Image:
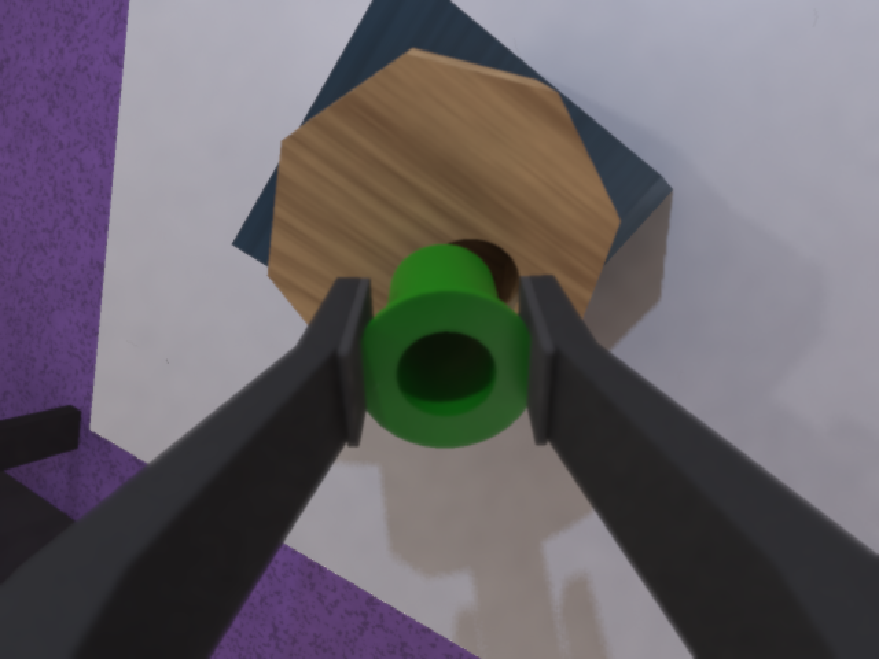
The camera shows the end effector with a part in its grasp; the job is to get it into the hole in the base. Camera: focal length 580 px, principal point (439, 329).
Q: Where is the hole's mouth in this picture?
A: (469, 288)

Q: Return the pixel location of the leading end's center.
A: (442, 294)

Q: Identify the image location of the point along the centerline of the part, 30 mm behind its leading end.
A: (446, 364)

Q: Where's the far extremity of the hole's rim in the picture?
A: (470, 333)

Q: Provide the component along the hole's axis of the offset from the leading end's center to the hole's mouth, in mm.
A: 4 mm

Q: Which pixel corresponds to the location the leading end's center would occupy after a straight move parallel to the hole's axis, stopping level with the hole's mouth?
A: (442, 287)

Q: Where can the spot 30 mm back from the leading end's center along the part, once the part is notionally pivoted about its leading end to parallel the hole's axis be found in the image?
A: (442, 364)

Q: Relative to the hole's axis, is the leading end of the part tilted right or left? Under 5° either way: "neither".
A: neither

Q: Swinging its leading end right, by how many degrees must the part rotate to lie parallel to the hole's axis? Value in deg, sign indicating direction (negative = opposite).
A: +1

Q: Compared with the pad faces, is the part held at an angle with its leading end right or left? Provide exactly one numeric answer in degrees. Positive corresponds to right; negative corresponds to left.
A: -1

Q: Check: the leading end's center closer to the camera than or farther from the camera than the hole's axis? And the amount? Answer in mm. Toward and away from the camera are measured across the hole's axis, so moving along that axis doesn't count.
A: 0 mm

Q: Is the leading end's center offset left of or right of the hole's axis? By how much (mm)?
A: left, 6 mm

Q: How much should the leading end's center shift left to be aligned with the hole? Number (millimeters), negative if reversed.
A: -6

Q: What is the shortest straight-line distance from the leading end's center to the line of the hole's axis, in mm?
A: 6 mm
